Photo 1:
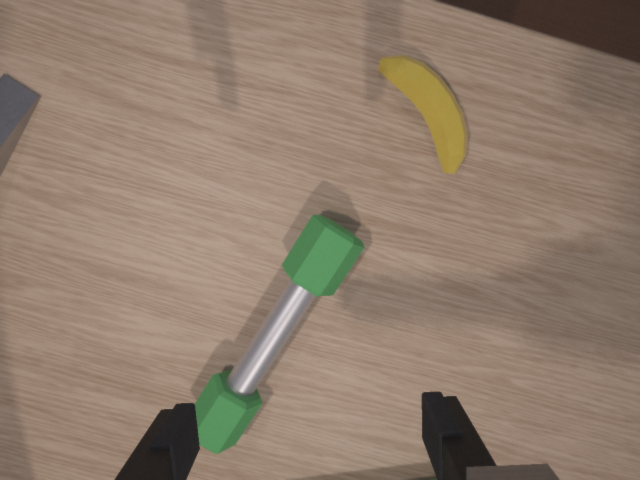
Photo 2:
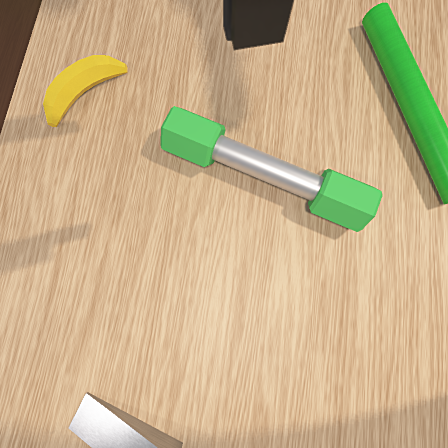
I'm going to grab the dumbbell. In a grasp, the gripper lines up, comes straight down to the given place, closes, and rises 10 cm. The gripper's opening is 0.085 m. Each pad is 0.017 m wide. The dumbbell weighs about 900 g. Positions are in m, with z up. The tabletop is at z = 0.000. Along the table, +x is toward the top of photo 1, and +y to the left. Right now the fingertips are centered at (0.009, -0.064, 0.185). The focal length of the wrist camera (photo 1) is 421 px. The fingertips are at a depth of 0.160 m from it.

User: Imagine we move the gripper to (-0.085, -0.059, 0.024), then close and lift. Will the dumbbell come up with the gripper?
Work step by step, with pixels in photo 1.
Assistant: Open fingertips: (257, 411) and (363, 406)
Their height above the table: 0.024 m
Way in: a finger hits the dumbbell at (244, 412).
Answer: No
